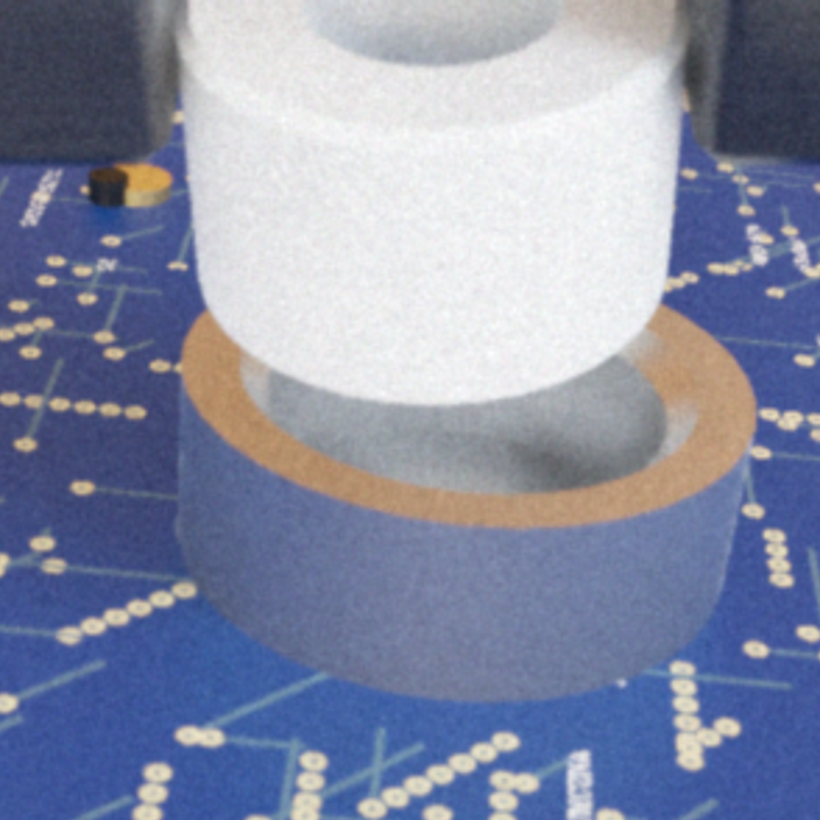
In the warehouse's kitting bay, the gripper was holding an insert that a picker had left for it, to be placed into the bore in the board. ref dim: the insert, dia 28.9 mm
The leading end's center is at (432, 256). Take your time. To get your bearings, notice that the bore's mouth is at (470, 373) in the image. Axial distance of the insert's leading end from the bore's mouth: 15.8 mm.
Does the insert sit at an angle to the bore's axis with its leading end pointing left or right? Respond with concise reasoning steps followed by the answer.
Leading end at (432, 256)
10 mm back along its center line: (432, 113)
If it were straight, that would be at (447, 100)
The difference has a component of 13.7 px left
At about 17.02 px/mm, that's 13.7 / 17.02 = 0.8 mm
Its rear end leans asin(0.8 / 10) = 5° that way, so its leading end points right
Answer: right
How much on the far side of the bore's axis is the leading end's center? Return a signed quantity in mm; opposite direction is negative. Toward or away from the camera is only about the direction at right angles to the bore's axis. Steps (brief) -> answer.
Leading end at (432, 256), bore at (470, 373)
Gap along the axis ≈ 15.8 mm
Pushed straight in, it lands at (410, 475)
Its miss has a component of 108.0 px towards the camera
Scale that way ≈ 7.03 px/mm
Offset = 108.0 / 7.03 = 15.4 mm
Answer: -15.4
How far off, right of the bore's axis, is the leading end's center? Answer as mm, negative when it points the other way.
-3.4
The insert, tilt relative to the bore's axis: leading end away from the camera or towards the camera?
away
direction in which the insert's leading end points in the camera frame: [0.00, 0.69, 0.72]
